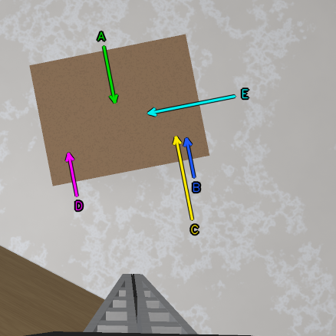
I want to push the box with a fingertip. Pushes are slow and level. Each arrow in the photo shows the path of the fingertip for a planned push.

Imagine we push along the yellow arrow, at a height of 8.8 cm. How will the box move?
It slides, and turns counterclockwise by about 15° (seen from above).
